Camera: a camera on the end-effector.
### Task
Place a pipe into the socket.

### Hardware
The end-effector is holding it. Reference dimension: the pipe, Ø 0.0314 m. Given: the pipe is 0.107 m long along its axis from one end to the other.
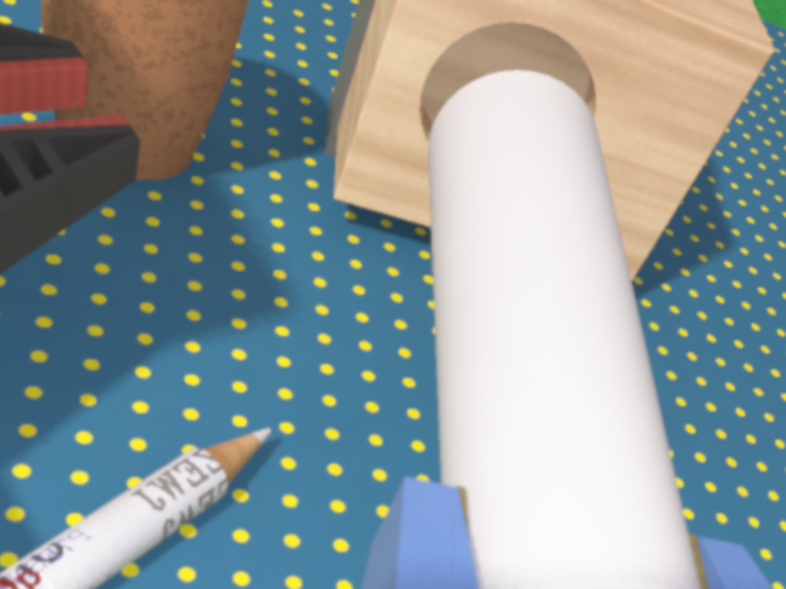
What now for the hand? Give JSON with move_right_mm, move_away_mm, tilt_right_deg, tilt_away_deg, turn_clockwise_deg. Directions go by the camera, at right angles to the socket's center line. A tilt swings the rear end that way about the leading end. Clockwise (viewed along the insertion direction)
{"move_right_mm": 0.1, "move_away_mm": -0.2, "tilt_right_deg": 0, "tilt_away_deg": 0, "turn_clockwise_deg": 0}
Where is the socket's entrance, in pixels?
(508, 110)
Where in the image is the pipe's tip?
(513, 152)
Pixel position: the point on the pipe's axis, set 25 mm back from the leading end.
(524, 235)
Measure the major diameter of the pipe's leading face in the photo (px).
170
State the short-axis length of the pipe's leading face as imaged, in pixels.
151
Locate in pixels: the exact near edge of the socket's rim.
(496, 23)
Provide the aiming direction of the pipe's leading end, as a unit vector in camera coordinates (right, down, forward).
[-0.07, -0.78, 0.62]
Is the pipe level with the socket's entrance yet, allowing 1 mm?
No
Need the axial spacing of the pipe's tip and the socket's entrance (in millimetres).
14.0
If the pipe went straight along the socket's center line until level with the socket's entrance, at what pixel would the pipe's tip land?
(507, 111)
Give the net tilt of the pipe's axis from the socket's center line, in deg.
0.0
